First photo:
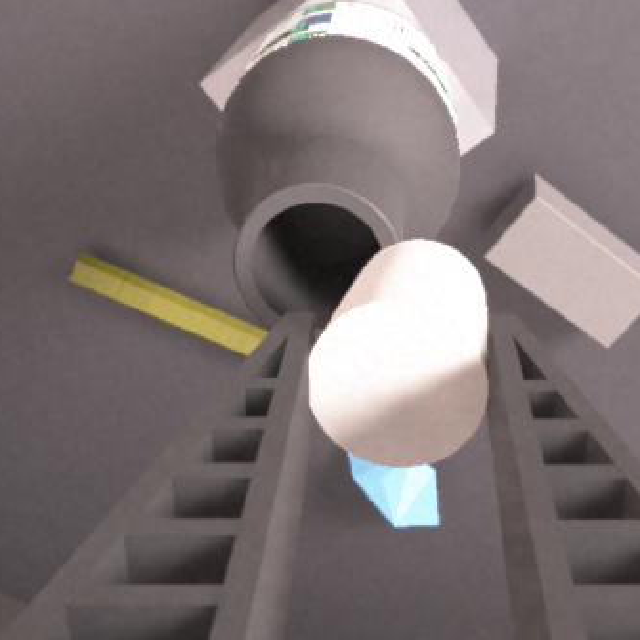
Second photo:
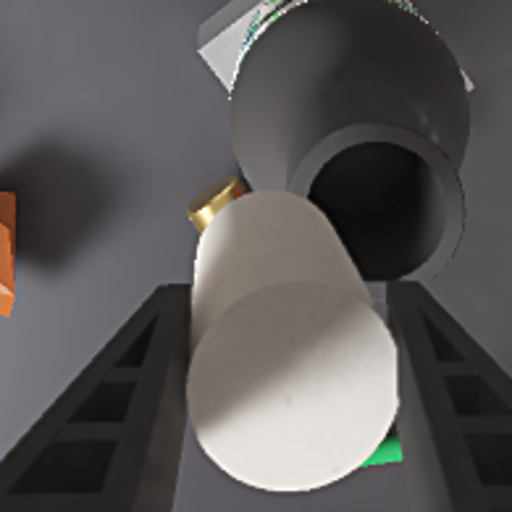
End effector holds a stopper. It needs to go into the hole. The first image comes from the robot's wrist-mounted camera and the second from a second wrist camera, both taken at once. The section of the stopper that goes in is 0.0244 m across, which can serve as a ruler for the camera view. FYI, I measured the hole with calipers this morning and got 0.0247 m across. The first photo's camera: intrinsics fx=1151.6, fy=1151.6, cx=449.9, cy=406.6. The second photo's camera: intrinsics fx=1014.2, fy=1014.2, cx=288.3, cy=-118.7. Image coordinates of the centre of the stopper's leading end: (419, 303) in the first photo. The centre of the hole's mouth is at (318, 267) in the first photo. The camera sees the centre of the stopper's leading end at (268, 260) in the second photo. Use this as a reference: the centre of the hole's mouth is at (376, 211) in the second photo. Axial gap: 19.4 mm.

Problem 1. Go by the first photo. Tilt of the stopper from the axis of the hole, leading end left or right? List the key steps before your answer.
Leading end at (419, 303)
30 mm back along its center line: (401, 371)
If it were straight, that would be at (422, 380)
The difference has a component of 21.6 px left
At about 6.83 px/mm, that's 21.6 / 6.83 = 3.2 mm
Its back end leans asin(3.2 / 30) = 6° that way, so its leading end points right
Answer: Right
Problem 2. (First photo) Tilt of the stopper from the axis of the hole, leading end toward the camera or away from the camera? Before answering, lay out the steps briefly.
If it were straight, the stopper would be seen about 22° from end-on
It's seen about 20° from end-on
Its back end leans 22 - 20 = 2° toward the camera, so its leading end points away from the camera
Answer: Away
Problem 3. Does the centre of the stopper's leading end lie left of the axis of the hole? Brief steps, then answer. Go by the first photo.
Leading end at (419, 303), hole at (318, 267)
Gap along the axis ≈ 19.4 mm
Pushed straight in, it lands at (418, 264)
Its miss has a component of 99.9 px right
Scale that way ≈ 5.44 px/mm
Offset = 99.9 / 5.44 = 18.4 mm
Answer: No
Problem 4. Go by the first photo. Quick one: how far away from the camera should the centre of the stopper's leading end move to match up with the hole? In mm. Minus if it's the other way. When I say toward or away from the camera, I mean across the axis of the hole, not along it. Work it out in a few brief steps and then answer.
The first photo: leading end at (419, 303), hole at (318, 267)
The second photo: leading end at (268, 260), hole at (376, 211)
Let g be the gap along the axis, d the offset away from the first photo's camera, and s the offset to the right in the first photo
s ≈ 18.4 mm
In the first photo it looks 2.6 mm out along the axis: 0.35 g + 0.93 d - 0.11 s = 2.6
In the second photo it looks 2.6 mm out along the axis: 0.33 g - 0.89 d - 0.32 s = 2.6
Solving: g = 19.4 mm, d = -2.3 mm
Answer: +2.3
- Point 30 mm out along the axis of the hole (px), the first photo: (305, 331)
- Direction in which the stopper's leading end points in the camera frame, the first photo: [0.07, -0.41, 0.91]
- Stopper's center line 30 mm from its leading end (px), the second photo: (289, 361)
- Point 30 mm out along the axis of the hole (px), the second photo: (395, 280)
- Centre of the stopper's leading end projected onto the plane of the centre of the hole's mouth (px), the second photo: (269, 218)
